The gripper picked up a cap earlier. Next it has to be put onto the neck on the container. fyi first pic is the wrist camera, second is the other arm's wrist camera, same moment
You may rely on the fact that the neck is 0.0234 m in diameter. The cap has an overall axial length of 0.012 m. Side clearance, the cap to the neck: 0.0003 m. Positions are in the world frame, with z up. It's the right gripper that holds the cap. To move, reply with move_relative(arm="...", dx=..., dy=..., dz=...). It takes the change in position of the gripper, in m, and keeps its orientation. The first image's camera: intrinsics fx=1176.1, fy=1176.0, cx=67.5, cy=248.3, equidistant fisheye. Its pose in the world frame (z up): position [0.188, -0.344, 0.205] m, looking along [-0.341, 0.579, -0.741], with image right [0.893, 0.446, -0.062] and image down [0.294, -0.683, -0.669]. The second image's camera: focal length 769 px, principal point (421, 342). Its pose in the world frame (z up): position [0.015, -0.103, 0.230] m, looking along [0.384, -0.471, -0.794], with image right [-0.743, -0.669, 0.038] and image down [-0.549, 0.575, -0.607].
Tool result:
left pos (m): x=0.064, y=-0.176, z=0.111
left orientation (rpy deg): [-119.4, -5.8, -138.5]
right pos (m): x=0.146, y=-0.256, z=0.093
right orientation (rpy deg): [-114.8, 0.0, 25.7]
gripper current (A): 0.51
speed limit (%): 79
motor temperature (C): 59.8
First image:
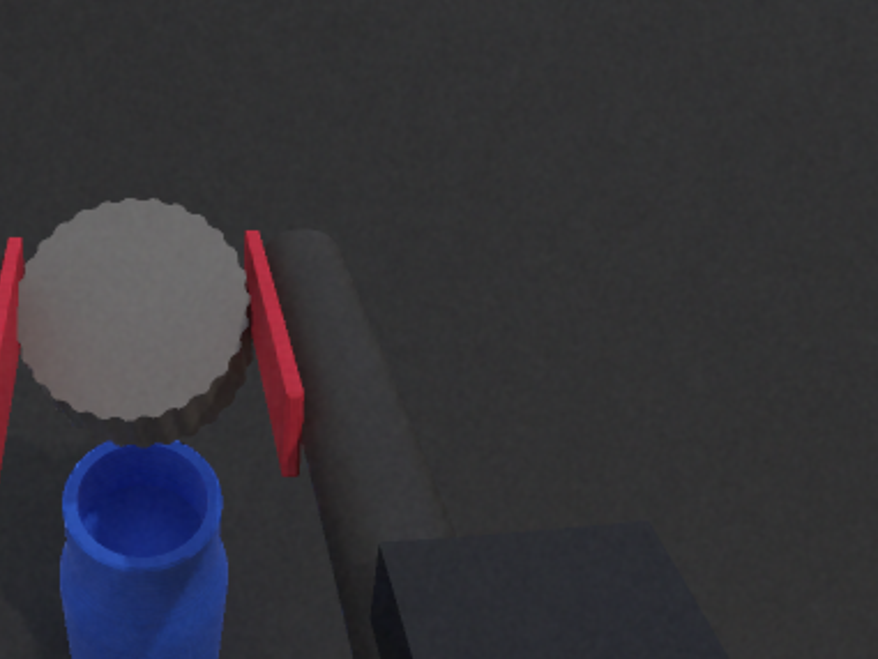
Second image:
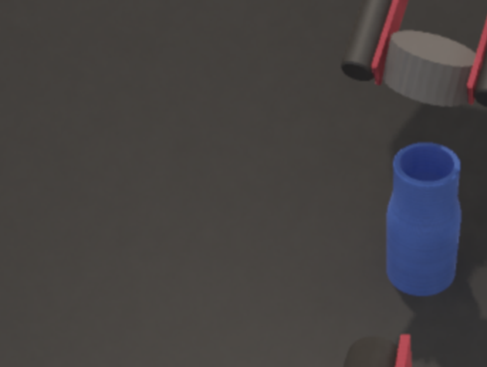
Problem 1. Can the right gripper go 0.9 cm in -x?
move_relative(arm="right", dx=-0.009, dy=0.000, dz=0.000)
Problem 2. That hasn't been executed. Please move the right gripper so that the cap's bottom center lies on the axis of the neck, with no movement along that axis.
move_relative(arm="right", dx=0.001, dy=-0.004, dz=0.000)
